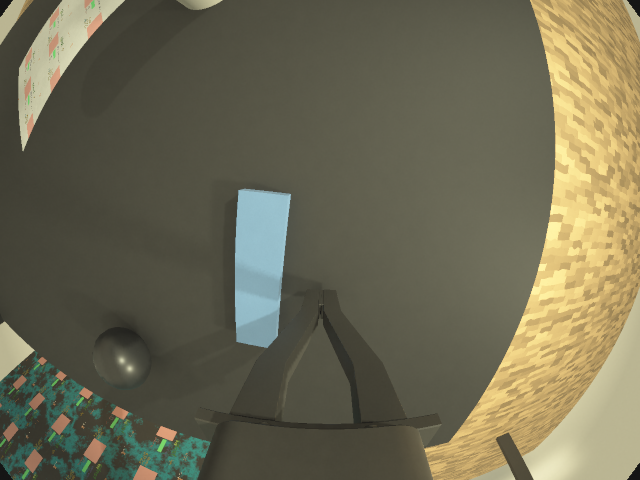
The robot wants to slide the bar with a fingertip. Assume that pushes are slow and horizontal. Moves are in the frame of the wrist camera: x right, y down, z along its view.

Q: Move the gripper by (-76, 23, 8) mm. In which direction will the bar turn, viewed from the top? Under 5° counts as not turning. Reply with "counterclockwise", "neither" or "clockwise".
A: clockwise

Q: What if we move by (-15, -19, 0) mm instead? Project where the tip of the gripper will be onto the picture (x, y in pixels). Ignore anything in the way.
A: (300, 270)

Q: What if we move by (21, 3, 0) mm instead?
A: (350, 300)

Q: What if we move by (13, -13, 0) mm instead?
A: (338, 279)
